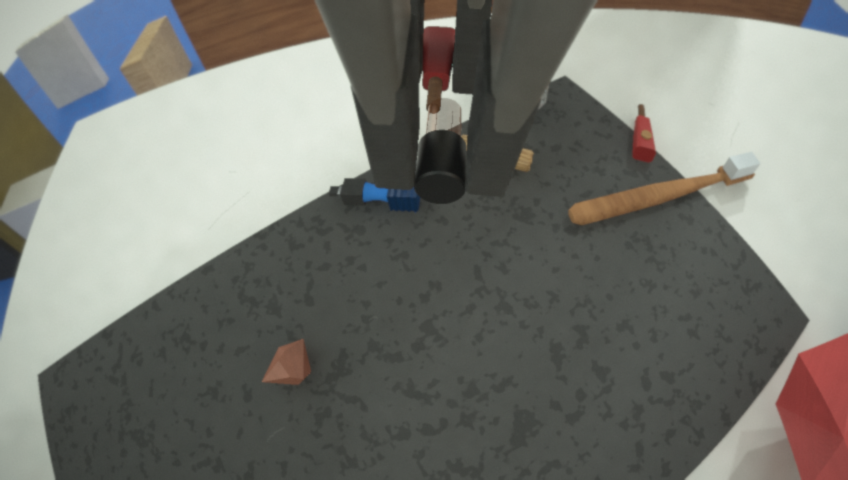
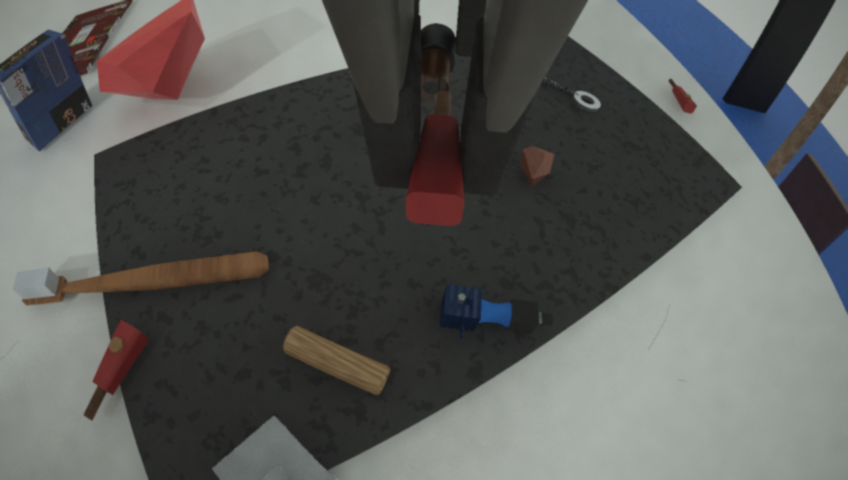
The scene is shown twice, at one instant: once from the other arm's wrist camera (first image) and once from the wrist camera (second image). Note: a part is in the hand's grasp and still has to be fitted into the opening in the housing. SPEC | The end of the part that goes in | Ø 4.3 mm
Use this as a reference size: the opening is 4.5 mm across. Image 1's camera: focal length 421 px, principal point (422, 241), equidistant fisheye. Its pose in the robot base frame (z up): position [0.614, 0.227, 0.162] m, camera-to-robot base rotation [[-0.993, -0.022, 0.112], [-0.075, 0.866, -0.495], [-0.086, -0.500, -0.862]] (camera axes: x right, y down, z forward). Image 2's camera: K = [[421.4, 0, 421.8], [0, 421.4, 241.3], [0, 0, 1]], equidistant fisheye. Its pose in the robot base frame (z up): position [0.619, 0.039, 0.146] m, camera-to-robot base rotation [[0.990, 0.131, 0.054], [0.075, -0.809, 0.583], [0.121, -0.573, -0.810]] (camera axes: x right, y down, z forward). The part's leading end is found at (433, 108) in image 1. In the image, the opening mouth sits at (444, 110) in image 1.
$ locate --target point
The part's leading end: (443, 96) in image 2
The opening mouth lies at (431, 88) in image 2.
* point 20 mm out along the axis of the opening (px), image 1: (447, 70)
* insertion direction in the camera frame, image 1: [-0.08, 0.85, -0.52]
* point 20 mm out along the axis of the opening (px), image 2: (425, 135)
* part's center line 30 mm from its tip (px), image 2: (437, 175)
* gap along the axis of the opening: 2.0 mm
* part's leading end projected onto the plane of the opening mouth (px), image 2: (443, 92)
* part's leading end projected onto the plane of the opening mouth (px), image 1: (432, 113)
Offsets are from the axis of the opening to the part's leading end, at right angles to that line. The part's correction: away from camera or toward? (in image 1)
Toward the camera.
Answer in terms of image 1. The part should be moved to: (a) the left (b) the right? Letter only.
b
